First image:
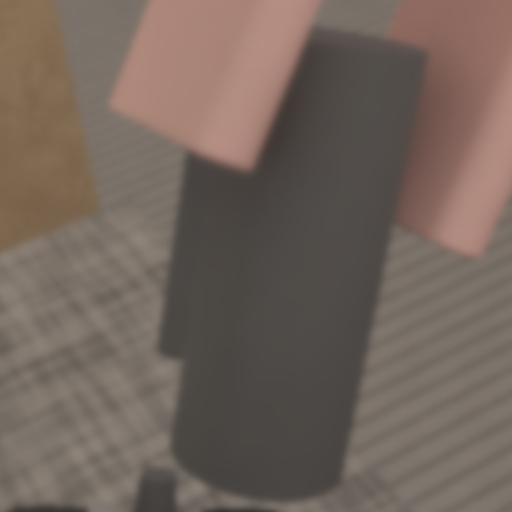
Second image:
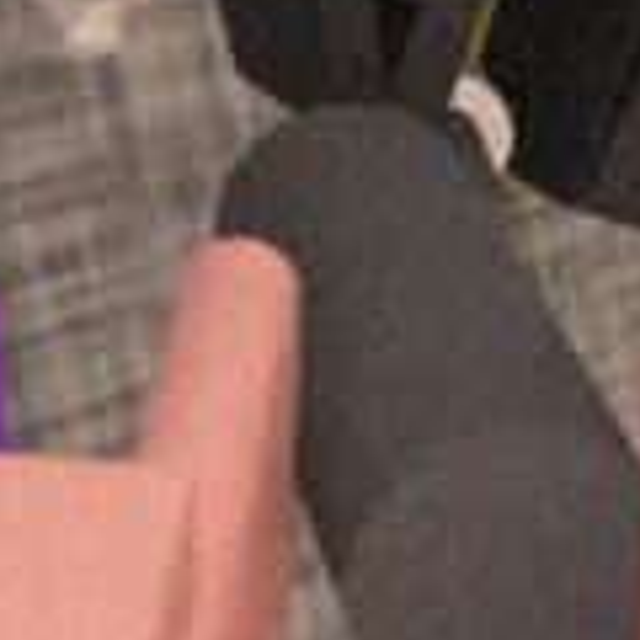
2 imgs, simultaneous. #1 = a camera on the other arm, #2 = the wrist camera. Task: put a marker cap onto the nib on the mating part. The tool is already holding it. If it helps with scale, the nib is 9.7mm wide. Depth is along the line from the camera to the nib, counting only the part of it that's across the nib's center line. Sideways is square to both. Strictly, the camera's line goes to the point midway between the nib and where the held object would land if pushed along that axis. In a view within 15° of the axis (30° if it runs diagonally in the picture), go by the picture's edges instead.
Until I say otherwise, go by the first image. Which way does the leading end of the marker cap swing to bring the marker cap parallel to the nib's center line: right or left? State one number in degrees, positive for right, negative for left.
3
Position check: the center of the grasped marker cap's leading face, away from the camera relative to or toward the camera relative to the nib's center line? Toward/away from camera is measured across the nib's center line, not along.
Away
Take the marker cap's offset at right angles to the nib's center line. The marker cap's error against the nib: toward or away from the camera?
Away
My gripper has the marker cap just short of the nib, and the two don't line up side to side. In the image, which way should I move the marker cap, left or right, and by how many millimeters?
Left, 7.8 mm
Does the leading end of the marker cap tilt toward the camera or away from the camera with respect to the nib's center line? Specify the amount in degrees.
1° away
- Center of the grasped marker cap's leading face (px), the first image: [255, 460]
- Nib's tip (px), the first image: [158, 473]
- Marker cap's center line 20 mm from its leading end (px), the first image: [296, 230]
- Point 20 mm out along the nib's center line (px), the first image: [180, 234]
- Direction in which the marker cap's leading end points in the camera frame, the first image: [-0.15, 0.95, 0.28]
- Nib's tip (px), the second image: [491, 220]
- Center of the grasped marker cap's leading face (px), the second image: [347, 226]
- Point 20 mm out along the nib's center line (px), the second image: [607, 402]
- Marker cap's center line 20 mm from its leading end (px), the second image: [430, 403]
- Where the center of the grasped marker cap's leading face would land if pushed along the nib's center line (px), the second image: [345, 222]
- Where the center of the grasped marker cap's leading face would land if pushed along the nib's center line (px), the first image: [254, 467]
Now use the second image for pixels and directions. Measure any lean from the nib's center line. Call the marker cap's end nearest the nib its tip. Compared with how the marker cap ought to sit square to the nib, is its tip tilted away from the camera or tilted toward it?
Away from the camera
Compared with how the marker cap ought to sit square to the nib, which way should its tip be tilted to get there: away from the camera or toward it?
Toward it
